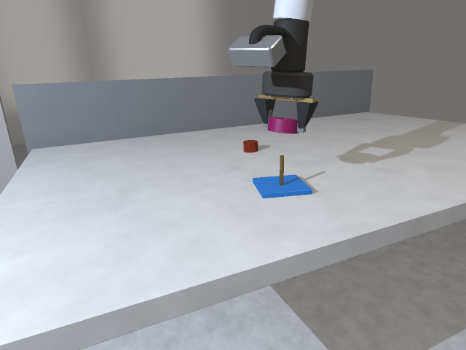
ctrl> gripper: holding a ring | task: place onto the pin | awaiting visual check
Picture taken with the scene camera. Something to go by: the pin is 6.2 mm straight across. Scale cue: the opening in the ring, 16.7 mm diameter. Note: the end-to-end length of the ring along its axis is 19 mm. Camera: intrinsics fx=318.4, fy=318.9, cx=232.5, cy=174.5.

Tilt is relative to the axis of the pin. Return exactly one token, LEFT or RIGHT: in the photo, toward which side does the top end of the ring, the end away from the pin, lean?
RIGHT
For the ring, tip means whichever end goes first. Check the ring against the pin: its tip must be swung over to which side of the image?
Right
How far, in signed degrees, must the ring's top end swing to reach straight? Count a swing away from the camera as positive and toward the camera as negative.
-5°
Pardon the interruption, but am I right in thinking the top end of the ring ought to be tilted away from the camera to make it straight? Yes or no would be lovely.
No
